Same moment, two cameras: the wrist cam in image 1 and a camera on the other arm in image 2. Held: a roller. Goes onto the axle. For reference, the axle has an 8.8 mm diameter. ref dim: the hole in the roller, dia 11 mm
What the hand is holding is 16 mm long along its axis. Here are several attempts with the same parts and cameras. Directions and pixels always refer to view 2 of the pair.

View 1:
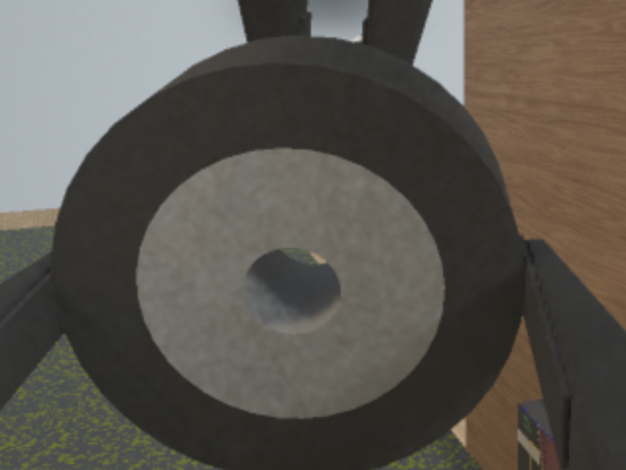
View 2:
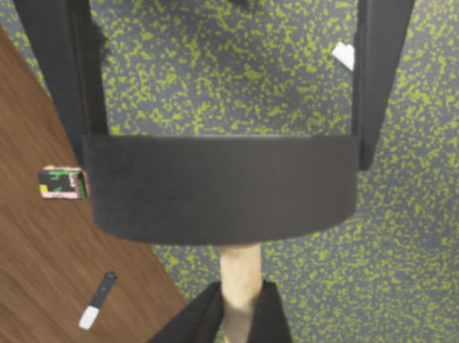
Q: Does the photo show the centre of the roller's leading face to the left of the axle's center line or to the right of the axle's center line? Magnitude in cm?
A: 0.06 cm left
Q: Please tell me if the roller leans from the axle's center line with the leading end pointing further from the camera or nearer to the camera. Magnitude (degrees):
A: 0°
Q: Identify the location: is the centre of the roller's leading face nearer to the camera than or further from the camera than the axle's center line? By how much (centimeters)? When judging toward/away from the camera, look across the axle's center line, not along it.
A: 0.03 cm nearer
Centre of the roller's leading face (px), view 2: [235, 209]

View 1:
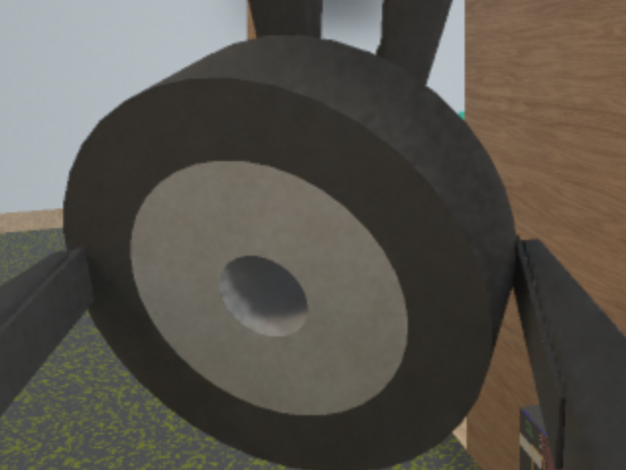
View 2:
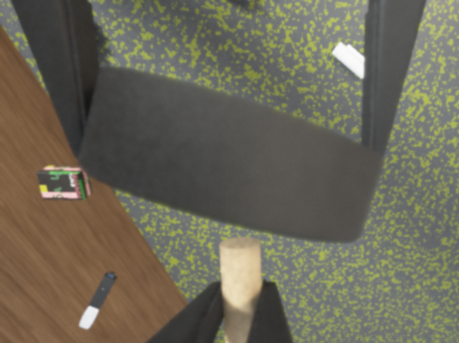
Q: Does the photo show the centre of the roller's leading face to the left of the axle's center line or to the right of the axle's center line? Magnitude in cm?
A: 0.11 cm left
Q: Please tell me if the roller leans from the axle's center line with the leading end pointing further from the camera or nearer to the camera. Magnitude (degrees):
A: 4° nearer
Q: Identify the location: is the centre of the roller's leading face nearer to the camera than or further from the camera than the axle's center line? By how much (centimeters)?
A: 0.64 cm nearer
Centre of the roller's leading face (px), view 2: [232, 201]

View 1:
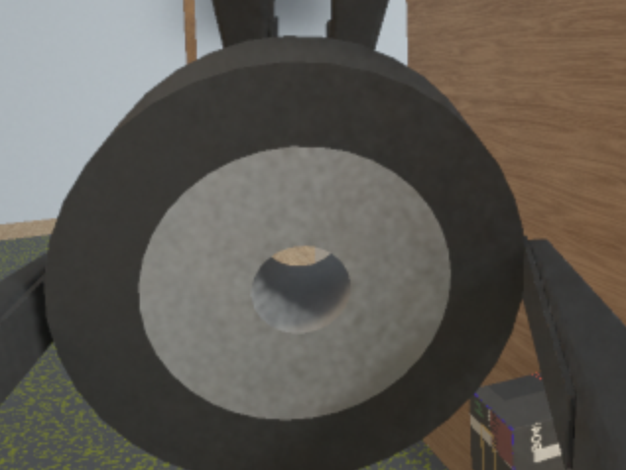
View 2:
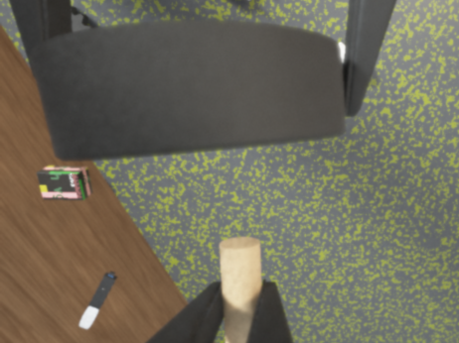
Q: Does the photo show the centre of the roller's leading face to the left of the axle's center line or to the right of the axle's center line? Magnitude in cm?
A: 0.40 cm left
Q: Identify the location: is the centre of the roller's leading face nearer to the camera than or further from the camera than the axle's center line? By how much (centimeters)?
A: 0.25 cm nearer
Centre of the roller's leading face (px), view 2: [215, 145]

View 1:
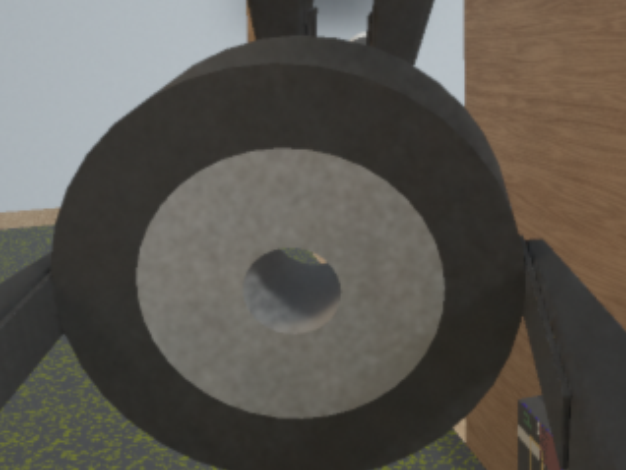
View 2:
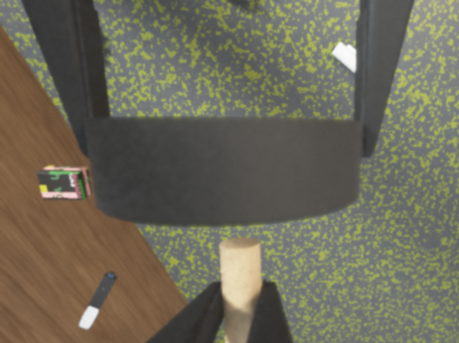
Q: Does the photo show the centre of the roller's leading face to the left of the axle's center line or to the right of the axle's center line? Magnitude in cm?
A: 0.00 cm
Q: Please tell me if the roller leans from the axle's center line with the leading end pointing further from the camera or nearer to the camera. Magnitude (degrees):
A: 0°
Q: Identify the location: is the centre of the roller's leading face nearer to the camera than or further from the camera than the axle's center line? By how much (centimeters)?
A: 0.00 cm
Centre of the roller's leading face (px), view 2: [237, 196]
